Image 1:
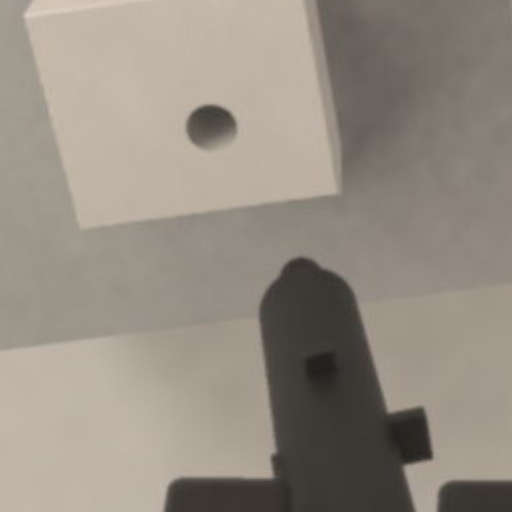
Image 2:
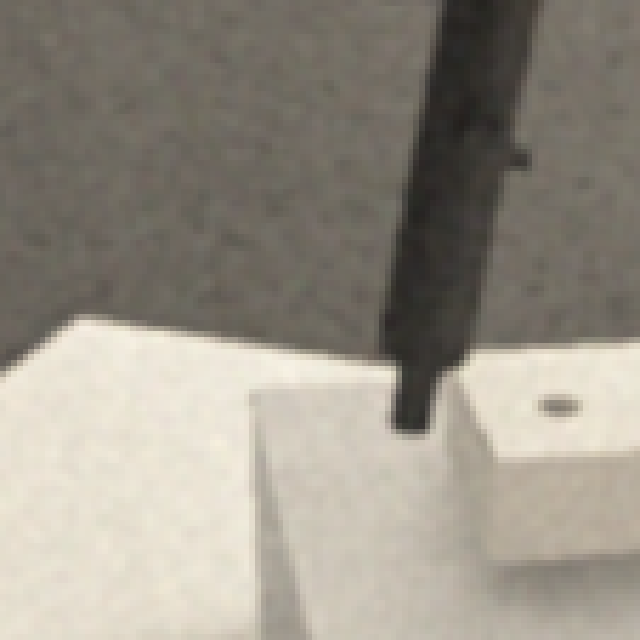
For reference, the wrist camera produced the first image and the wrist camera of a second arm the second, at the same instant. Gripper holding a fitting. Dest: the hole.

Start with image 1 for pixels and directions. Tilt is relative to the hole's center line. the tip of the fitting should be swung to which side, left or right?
right

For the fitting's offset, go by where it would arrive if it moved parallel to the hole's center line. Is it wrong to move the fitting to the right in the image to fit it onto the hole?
Yes

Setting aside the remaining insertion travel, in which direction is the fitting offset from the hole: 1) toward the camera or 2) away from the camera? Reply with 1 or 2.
2

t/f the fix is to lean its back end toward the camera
false
